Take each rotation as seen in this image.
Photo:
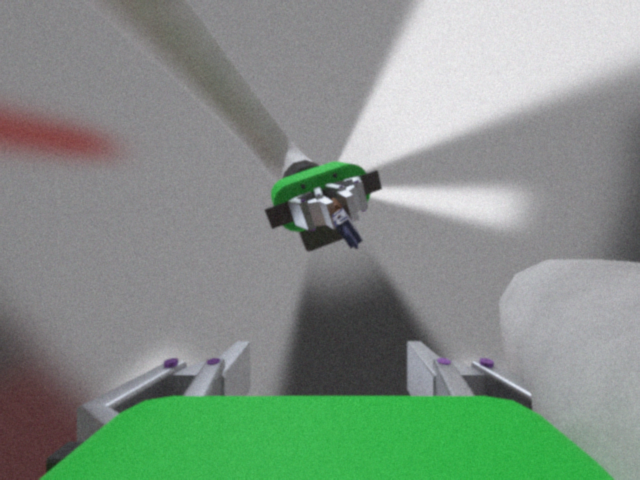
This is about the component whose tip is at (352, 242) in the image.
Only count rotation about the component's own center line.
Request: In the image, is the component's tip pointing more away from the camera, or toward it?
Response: Toward
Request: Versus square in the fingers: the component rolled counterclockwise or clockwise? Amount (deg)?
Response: 17° counterclockwise
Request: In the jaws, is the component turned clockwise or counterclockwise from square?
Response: Counterclockwise
